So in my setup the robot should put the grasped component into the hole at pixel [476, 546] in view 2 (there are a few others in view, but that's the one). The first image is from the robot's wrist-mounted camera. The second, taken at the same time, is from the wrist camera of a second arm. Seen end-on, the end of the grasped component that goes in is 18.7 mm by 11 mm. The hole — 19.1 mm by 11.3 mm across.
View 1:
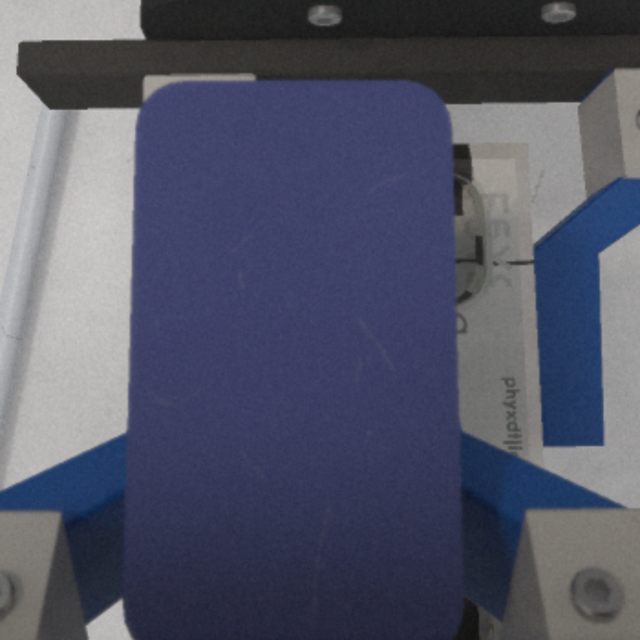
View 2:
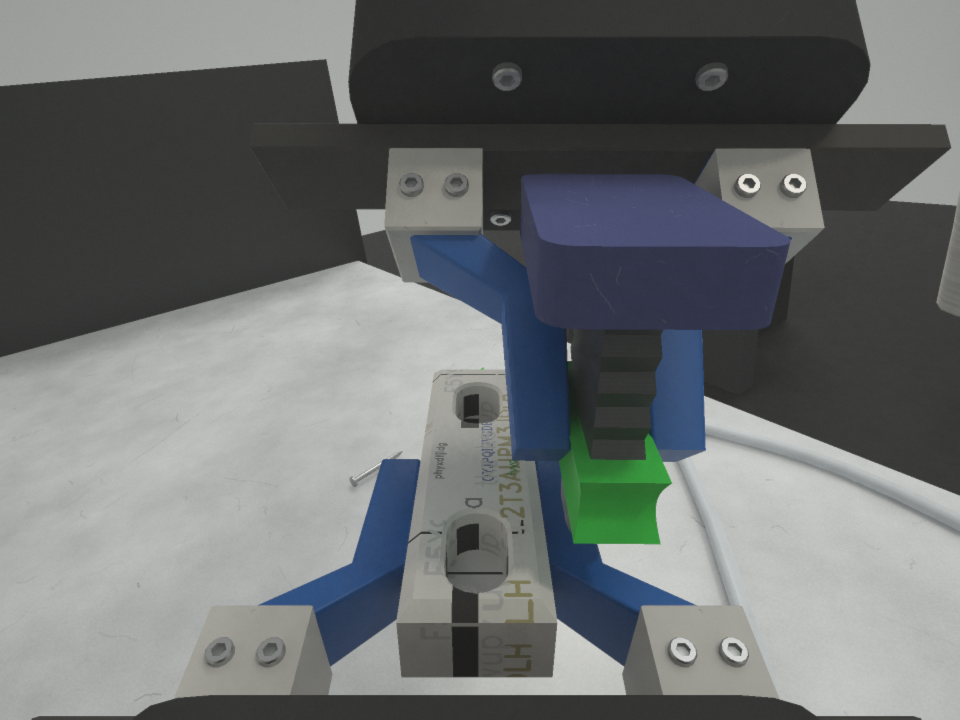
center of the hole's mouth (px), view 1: (447, 239)
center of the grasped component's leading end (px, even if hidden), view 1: (295, 303)
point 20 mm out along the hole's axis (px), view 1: (469, 243)
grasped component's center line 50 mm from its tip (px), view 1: (294, 346)
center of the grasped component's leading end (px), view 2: (591, 509)
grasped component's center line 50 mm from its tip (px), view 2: (619, 254)
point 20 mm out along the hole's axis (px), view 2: (476, 455)
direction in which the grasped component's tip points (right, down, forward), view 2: [0.00, 0.89, 0.45]
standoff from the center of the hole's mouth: 1.1 mm
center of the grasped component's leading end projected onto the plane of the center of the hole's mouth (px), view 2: (590, 514)
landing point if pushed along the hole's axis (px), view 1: (296, 302)
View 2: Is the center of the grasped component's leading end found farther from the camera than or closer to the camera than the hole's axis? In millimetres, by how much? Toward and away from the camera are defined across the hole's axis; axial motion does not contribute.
farther, 11.1 mm
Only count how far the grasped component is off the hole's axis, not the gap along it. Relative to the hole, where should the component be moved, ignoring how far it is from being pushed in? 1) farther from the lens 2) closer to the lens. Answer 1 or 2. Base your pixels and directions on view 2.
2
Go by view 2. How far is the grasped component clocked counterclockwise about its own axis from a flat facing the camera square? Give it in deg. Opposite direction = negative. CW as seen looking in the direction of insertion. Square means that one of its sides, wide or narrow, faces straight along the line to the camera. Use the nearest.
13
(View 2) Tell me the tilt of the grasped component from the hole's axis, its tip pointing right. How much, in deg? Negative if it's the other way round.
0
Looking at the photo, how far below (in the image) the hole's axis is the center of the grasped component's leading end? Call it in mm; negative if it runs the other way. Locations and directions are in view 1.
8.8
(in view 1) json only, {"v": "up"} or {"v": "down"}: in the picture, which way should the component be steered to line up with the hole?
{"v": "up"}
